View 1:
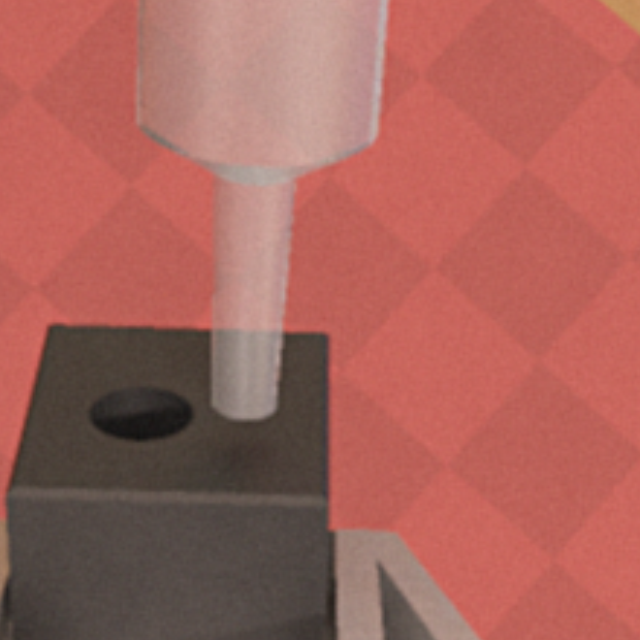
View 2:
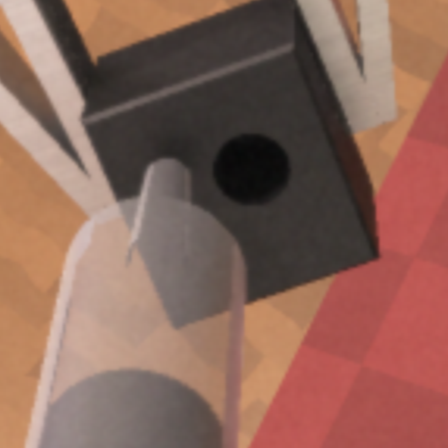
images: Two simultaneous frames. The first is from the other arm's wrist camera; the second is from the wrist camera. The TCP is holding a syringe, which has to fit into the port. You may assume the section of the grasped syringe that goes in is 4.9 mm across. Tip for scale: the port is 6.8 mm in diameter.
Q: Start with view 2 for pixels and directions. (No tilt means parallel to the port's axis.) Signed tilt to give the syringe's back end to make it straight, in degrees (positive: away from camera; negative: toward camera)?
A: -4°
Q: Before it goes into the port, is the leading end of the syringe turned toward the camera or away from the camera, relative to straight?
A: toward
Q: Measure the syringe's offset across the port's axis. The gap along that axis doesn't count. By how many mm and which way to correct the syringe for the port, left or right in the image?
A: 7.1 mm right
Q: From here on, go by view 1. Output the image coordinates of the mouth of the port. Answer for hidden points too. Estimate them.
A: (141,413)
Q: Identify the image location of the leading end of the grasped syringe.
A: (243,404)
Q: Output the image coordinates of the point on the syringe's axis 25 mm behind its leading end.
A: (262,23)
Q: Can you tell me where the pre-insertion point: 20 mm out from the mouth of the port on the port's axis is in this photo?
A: (138,130)
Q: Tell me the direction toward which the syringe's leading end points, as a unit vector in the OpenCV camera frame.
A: [-0.07, 0.89, 0.45]
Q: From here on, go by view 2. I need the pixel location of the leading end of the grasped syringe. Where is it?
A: (168,179)
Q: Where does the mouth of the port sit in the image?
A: (251,169)
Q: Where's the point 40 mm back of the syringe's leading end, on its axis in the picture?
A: (137,413)
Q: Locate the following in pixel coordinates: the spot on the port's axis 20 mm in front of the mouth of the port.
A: (247,257)
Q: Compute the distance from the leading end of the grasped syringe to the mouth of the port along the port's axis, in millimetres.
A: 2.5 mm
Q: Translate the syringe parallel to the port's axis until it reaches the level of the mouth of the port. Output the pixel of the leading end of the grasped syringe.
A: (169,169)
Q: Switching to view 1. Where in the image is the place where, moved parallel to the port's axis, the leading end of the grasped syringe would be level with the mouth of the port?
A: (242,438)
